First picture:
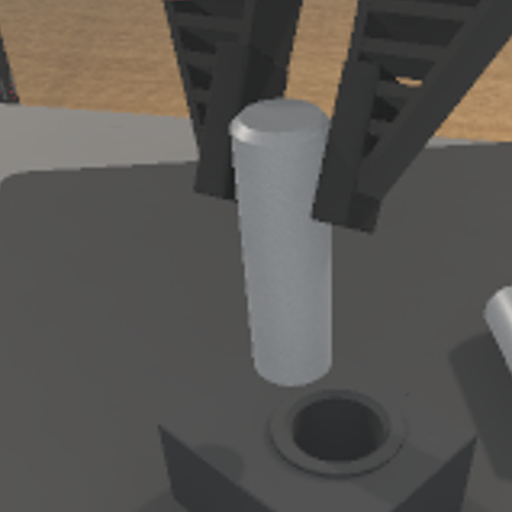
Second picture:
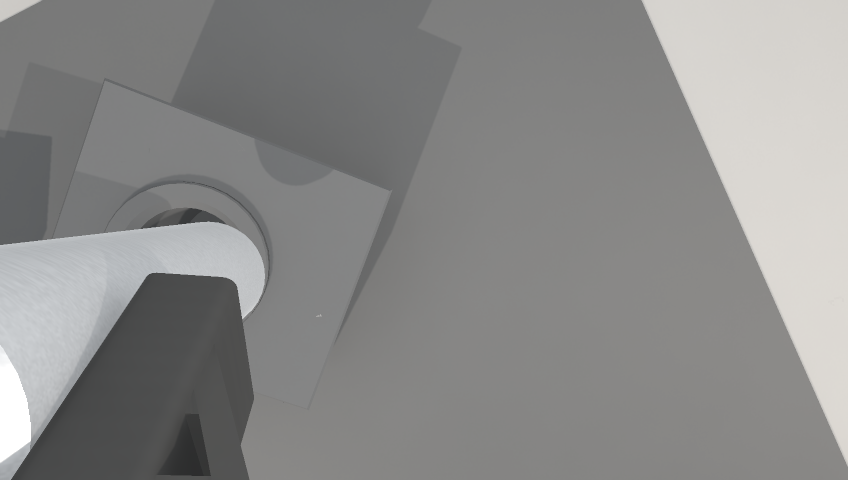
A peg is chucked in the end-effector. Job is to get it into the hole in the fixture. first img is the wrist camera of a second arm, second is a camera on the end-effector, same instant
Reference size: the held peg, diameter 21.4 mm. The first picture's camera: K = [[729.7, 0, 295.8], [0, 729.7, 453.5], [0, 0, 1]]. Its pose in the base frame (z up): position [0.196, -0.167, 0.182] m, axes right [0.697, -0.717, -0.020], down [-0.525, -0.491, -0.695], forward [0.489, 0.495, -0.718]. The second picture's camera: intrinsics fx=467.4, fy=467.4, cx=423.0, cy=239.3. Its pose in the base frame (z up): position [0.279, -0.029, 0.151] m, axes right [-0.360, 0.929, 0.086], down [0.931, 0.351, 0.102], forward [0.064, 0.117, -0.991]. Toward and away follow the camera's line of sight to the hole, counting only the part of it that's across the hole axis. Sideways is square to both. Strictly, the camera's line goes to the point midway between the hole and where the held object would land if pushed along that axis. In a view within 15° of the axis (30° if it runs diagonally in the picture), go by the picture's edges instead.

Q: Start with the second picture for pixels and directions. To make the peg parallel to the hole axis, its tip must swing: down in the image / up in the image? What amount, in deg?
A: 1 degree up
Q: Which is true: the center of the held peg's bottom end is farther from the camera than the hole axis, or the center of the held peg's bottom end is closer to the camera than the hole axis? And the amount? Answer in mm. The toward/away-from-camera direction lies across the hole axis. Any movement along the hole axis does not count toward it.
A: 12.4 mm closer
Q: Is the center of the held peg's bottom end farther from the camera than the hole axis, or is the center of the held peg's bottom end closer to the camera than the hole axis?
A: closer
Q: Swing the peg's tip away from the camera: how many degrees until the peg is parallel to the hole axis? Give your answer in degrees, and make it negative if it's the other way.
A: -1
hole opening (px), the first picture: x=337, y=424
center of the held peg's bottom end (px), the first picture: x=293, y=365
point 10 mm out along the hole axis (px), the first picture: x=338, y=398
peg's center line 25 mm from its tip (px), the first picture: x=289, y=288
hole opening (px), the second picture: x=184, y=264
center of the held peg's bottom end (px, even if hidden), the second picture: x=213, y=274
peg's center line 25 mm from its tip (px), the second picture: x=154, y=299
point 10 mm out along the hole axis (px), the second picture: x=164, y=271
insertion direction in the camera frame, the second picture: [-0.09, -0.10, 0.99]
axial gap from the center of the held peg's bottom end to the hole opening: 18.3 mm
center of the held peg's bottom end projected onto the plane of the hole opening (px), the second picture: x=240, y=260
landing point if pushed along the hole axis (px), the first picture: x=294, y=414
